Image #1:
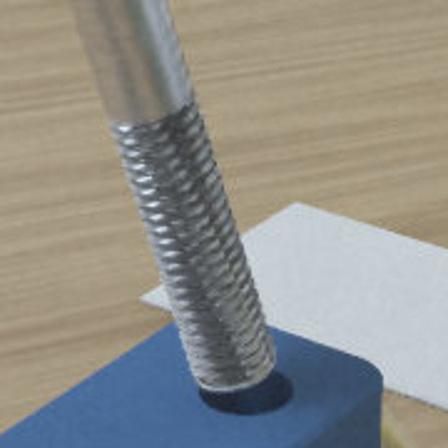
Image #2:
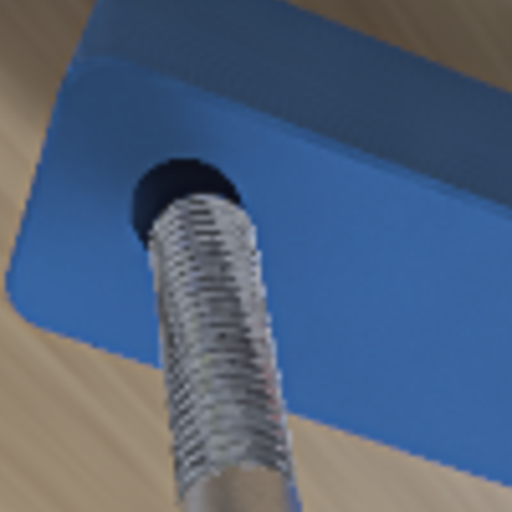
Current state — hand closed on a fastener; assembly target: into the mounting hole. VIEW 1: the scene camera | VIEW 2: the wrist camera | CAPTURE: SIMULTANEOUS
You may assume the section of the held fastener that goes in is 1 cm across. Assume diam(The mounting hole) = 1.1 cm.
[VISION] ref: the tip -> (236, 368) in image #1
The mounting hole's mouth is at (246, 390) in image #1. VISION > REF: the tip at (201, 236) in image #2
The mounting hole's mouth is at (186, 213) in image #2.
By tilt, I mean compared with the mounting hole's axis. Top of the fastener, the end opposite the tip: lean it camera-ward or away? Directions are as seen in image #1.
Away
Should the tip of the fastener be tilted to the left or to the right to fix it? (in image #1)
The tip should be tilted to the left.
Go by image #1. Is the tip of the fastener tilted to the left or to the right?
The tip is tilted to the right.
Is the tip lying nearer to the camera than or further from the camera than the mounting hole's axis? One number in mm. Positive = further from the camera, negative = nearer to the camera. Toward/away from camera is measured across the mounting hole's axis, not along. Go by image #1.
-1.4
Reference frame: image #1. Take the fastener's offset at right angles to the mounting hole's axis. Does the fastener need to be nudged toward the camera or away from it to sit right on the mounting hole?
Away from it
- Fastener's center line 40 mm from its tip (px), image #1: (136, 60)
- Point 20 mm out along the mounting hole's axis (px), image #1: (247, 234)
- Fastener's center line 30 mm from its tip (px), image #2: (233, 461)
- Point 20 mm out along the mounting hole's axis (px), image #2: (172, 304)
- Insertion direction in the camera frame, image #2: [0.00, -0.59, 0.80]
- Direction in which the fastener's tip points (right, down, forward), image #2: [-0.13, -0.77, 0.63]
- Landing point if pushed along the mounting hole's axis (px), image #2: (203, 221)
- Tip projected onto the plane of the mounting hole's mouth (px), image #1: (236, 396)
